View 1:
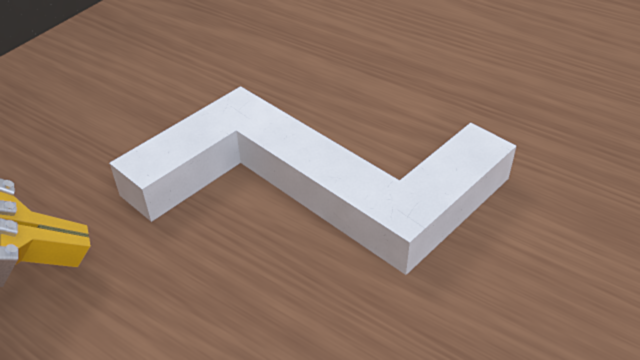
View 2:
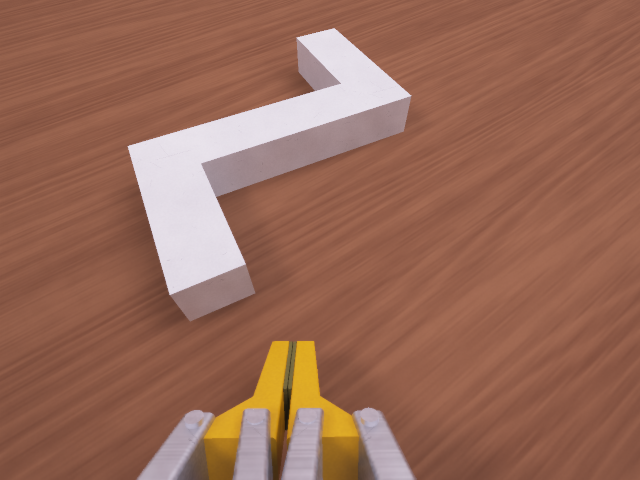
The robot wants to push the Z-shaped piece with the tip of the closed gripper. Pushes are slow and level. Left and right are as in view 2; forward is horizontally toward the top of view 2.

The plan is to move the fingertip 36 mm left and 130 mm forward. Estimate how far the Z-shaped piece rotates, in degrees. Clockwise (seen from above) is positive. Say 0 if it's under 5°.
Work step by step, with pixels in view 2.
The push goes from (293, 359) to (240, 127).
In view 2, it goes mostly up.
The center of mass is at (280, 138). Projected to the push's height, it's at (279, 133).
The push's line passes left of the center of mass.
Pushing up, left of the center of mass, turns it clockwise.
Answer: 19
